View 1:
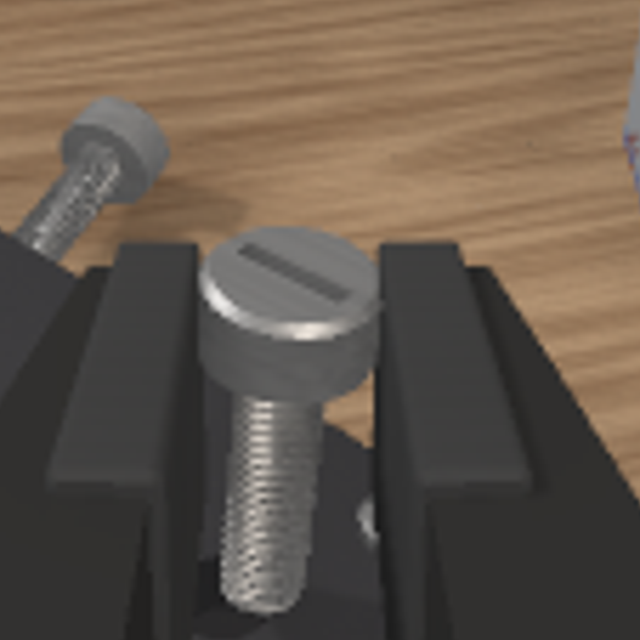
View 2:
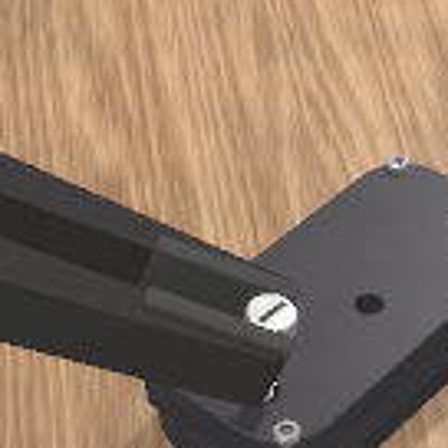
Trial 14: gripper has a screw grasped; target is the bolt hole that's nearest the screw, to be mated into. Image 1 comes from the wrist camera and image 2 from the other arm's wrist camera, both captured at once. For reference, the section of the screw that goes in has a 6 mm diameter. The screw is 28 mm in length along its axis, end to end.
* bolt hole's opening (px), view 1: (223, 597)
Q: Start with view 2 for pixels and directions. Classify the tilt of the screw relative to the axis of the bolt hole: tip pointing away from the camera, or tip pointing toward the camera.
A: away
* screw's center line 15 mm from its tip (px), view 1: (277, 432)
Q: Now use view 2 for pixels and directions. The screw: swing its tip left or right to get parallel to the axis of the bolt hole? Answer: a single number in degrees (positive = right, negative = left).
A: 9
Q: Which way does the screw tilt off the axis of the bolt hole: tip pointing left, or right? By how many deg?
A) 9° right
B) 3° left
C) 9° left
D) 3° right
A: C
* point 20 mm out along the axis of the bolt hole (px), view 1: (214, 430)
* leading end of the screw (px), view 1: (261, 585)
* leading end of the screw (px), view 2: (259, 392)
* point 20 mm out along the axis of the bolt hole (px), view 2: (258, 329)
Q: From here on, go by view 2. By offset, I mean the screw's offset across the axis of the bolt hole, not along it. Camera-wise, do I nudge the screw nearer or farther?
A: farther
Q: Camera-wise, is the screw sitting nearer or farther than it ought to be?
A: nearer
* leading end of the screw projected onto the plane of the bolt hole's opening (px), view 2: (260, 400)
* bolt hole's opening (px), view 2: (264, 392)
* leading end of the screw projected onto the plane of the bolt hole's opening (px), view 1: (261, 605)
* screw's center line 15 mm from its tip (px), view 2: (266, 350)
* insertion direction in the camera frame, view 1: [0.00, 0.83, 0.56]
